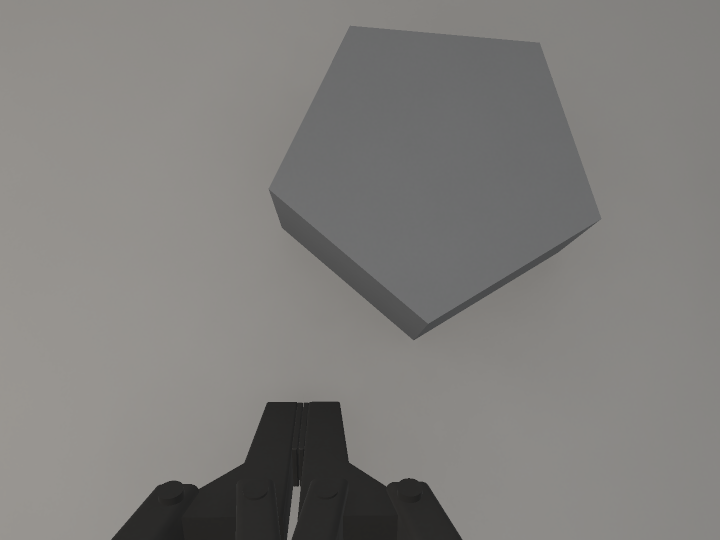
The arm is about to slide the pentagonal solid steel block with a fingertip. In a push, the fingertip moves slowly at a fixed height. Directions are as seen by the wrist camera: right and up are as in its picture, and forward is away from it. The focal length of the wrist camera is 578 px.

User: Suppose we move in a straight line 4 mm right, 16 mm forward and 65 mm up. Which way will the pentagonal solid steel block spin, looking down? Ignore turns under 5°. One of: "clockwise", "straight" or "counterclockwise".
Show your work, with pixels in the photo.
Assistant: The push goes from (303, 420) to (323, 157).
In the photo, it goes mostly up.
The center of mass is at (429, 178). Projected to the push's height, it's at (425, 191).
The push's line passes left of the center of mass.
Pushing up, left of the center of mass, turns it clockwise.
Answer: clockwise
